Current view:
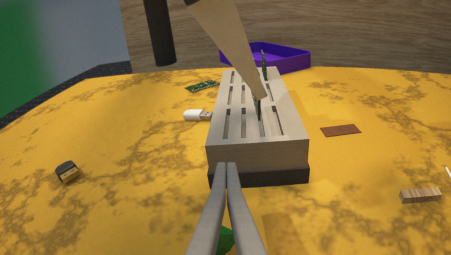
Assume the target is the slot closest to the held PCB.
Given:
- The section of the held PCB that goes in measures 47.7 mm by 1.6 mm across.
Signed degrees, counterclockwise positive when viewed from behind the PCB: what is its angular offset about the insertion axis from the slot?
+3
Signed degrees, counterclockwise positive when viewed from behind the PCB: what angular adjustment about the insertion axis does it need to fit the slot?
-3
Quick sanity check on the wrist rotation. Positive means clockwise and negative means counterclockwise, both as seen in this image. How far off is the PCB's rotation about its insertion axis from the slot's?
-3°
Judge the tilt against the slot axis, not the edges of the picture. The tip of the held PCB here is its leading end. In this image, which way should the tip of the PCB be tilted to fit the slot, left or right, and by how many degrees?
Right, 2 degrees
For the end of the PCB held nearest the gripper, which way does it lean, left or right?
right
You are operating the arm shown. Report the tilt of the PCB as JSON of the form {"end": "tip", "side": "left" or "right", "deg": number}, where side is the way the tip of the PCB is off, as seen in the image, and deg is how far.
{"end": "tip", "side": "left", "deg": 2}
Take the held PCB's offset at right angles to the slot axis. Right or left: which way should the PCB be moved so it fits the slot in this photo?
right
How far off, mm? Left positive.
3 mm
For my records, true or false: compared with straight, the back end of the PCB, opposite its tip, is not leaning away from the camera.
True
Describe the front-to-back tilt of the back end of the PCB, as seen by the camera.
Leaning toward the camera
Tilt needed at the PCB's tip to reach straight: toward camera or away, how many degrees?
Toward, 2°
